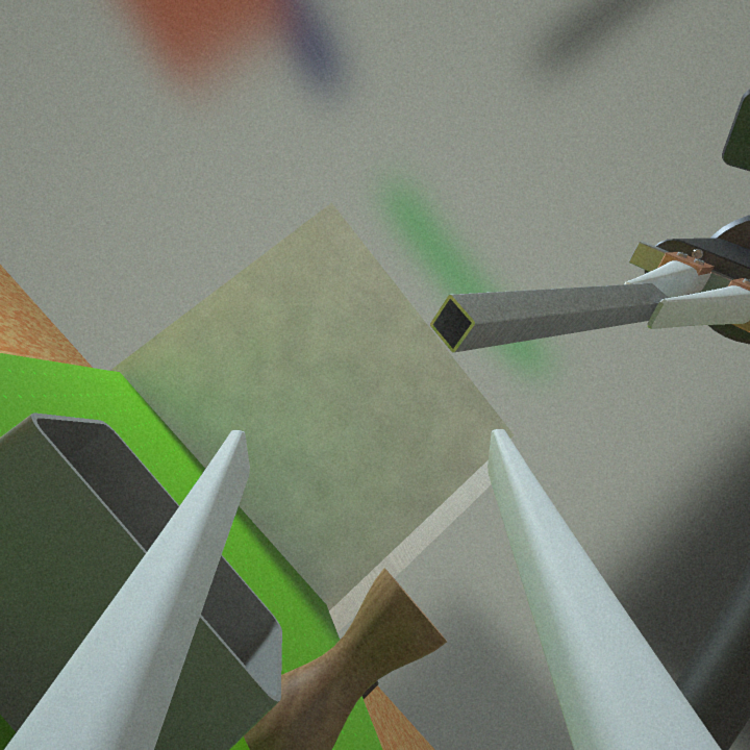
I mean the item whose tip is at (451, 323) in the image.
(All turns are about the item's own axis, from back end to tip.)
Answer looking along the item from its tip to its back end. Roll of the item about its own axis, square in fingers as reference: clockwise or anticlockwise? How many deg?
clockwise, 15°

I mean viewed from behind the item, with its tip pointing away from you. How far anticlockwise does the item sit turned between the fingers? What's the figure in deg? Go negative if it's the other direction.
15
